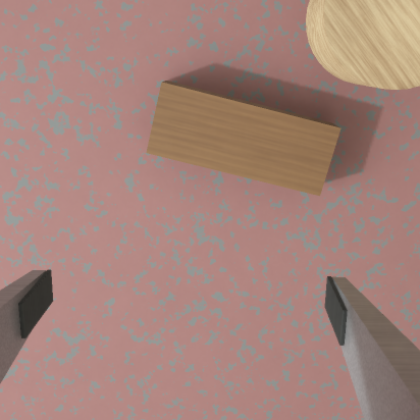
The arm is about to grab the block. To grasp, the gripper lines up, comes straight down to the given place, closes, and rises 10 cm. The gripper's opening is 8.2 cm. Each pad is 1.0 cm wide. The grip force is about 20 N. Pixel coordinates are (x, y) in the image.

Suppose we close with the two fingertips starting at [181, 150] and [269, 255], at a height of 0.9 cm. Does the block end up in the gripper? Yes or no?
No
